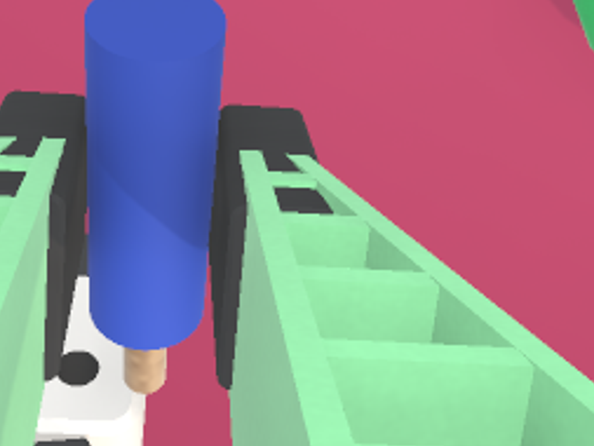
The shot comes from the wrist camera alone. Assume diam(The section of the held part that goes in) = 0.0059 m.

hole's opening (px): x=77, y=368
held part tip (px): x=144, y=377
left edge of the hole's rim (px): x=55, y=368
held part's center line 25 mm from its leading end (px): x=148, y=253
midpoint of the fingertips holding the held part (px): x=150, y=175
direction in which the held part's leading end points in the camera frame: [-0.07, 0.76, 0.64]
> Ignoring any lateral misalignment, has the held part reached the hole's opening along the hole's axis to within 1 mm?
yes
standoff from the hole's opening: 0 mm
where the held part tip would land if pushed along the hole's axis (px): x=144, y=378
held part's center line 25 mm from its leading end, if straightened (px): x=147, y=258
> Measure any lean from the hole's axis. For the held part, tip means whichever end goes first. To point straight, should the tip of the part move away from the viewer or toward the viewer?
away
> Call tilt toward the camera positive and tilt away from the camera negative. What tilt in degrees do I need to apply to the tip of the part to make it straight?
-1.9°
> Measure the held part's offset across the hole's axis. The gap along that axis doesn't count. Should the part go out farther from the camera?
Yes
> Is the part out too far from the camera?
No
